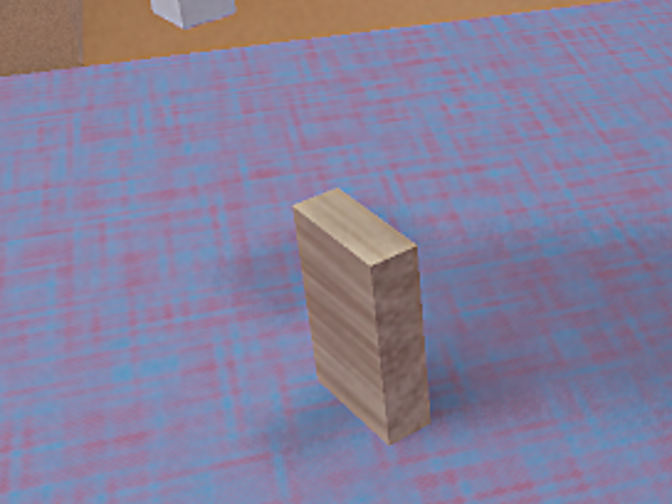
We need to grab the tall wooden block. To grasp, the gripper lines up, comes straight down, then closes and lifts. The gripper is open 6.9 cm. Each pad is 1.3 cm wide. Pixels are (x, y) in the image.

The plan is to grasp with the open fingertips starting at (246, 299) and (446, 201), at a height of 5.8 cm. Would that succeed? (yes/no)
yes
